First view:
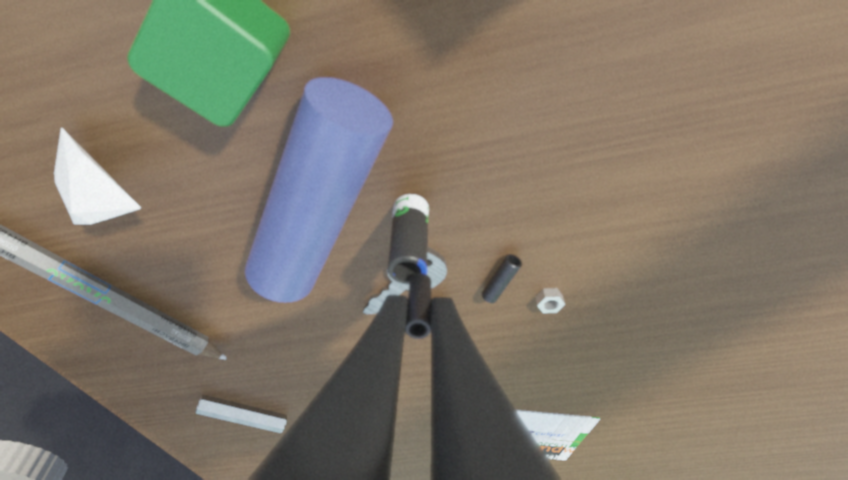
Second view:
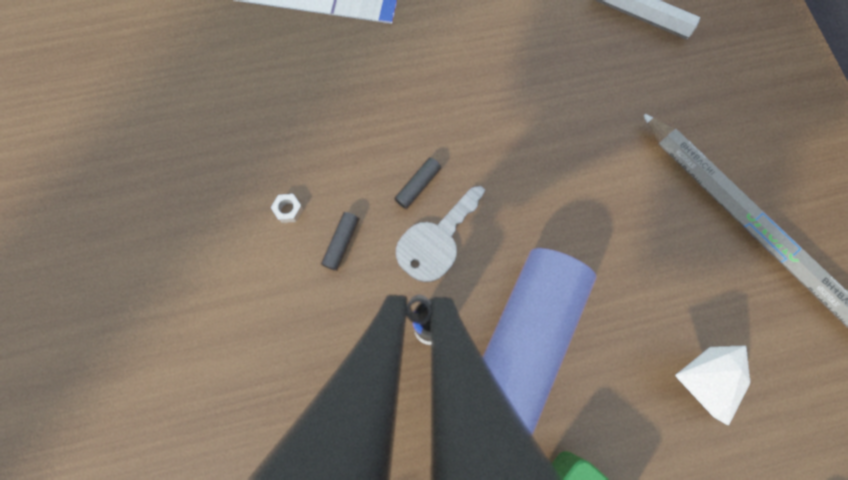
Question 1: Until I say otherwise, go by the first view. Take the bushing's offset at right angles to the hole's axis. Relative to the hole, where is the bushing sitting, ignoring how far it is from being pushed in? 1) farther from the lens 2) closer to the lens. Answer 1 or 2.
1

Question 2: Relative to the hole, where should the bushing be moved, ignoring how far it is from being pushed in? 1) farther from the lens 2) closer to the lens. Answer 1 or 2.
2

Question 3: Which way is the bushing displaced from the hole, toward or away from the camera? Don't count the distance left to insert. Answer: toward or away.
away

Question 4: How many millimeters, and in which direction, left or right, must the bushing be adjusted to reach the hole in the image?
4.1 mm, left

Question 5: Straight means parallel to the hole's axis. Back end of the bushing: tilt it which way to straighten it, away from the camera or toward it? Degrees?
Away from the camera, 12°
